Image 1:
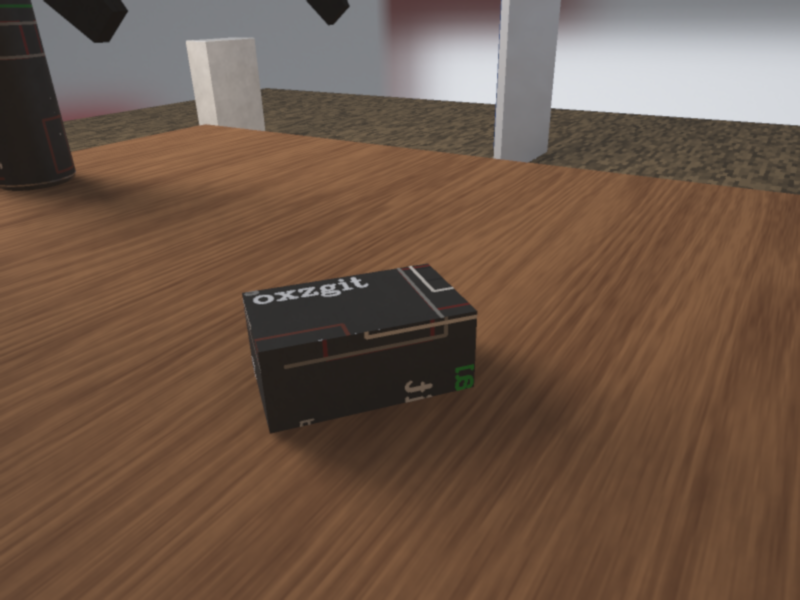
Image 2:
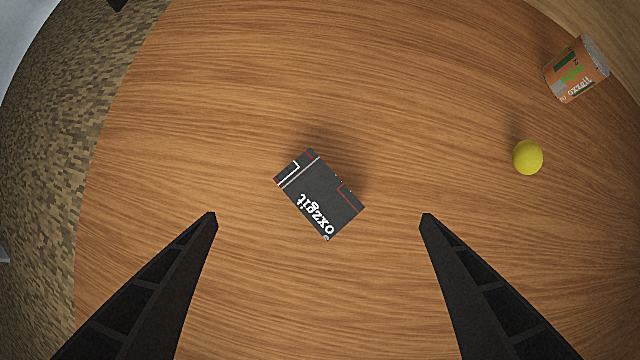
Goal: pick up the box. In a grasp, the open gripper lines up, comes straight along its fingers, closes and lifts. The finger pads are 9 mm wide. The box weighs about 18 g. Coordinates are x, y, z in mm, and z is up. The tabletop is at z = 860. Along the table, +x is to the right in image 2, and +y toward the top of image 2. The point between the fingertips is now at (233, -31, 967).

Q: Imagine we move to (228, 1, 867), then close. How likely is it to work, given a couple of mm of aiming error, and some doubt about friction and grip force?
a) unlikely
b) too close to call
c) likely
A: c
